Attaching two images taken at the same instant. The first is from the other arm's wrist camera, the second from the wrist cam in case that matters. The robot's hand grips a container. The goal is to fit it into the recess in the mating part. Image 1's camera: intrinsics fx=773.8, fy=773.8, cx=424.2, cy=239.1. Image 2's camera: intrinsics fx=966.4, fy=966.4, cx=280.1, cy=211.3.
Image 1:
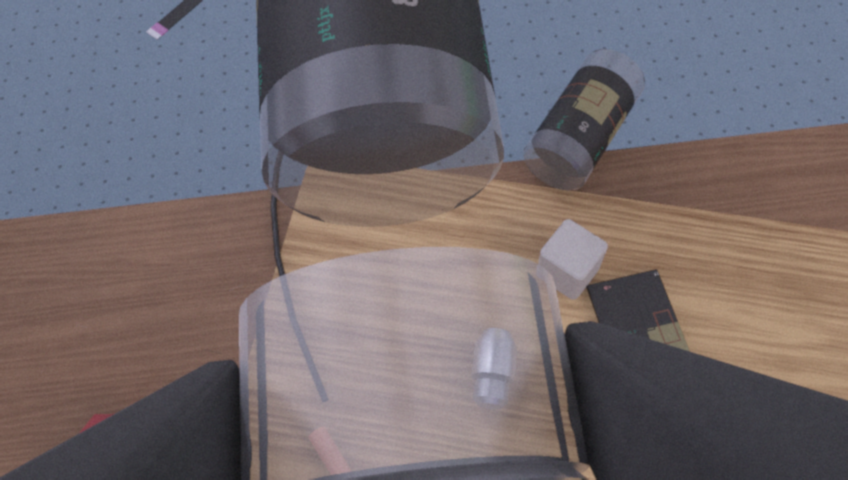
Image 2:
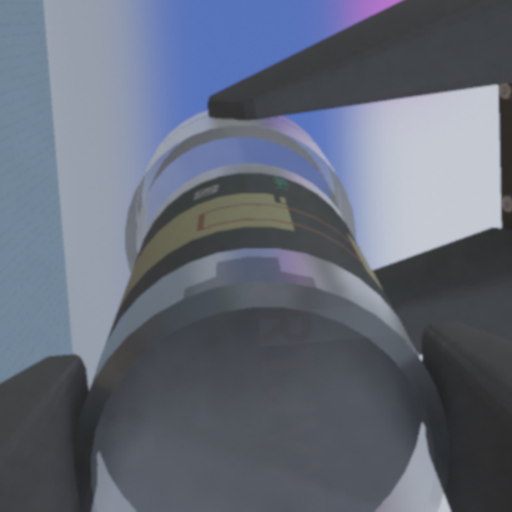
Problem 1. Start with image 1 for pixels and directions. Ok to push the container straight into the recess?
Yes. It's lined up and straight, so slide it straight in.
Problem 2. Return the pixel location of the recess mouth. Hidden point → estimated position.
(399, 309)
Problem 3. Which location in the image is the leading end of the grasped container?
(385, 181)
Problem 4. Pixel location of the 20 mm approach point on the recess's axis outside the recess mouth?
(387, 190)
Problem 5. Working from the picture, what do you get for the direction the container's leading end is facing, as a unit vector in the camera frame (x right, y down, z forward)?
[0.11, 0.91, -0.39]
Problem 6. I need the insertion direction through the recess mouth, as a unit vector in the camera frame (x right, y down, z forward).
[0.11, 0.91, -0.39]
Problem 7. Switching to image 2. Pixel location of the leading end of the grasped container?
(248, 267)
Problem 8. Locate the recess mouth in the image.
(241, 240)
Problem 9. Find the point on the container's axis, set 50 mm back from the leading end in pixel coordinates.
(256, 367)
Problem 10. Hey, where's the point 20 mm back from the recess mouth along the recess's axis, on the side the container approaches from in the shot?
(242, 265)
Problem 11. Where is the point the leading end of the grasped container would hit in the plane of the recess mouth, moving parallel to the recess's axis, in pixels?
(245, 240)
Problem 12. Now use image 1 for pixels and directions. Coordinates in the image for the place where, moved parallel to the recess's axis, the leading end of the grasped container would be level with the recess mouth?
(398, 307)
